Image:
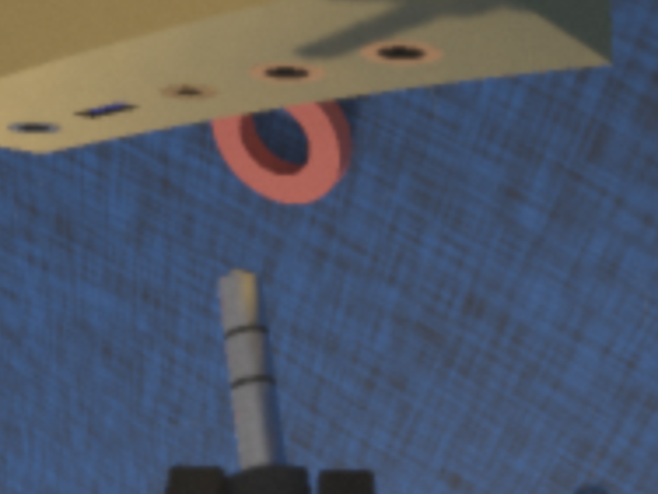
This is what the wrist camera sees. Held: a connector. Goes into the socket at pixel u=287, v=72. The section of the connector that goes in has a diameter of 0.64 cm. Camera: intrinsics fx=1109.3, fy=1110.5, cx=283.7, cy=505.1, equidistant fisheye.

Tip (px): (239, 275)
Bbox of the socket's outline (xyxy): [263, 66, 310, 78]
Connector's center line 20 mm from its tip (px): (256, 406)
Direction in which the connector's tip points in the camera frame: [-0.13, -0.97, 0.20]
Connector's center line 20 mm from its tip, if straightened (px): (235, 413)
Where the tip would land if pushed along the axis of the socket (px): (245, 80)
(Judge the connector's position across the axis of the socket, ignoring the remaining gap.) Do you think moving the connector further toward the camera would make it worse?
No
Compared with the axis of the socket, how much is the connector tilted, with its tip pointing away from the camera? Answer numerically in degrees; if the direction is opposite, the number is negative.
18.8
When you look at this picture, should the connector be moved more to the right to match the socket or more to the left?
right
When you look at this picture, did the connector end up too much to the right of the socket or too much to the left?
left
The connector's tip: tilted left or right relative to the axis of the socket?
Left
